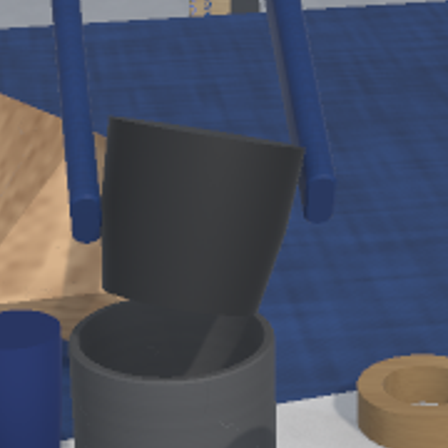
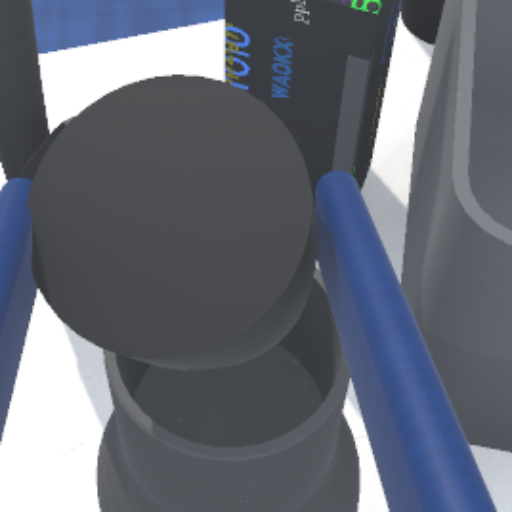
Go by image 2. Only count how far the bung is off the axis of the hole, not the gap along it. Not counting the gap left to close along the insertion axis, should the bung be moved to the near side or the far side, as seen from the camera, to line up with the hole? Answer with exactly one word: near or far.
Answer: near

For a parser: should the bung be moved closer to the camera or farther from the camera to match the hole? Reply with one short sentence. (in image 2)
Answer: It should be moved closer to the camera.

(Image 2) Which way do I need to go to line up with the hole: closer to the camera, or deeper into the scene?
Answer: Closer to the camera.

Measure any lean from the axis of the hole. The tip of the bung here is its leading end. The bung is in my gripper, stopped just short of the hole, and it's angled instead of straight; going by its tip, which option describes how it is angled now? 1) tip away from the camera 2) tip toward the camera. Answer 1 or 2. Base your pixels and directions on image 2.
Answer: 1

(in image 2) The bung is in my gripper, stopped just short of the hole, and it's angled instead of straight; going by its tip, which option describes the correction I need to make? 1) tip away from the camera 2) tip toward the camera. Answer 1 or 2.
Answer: 2

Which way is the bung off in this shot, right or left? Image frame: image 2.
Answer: It's off to the left.

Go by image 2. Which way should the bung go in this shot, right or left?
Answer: It should go right.

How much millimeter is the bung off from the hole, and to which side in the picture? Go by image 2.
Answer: 1.5 mm to the left

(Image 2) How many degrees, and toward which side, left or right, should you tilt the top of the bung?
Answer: 12 degrees, right

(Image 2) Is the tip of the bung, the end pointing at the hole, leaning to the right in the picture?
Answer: Yes
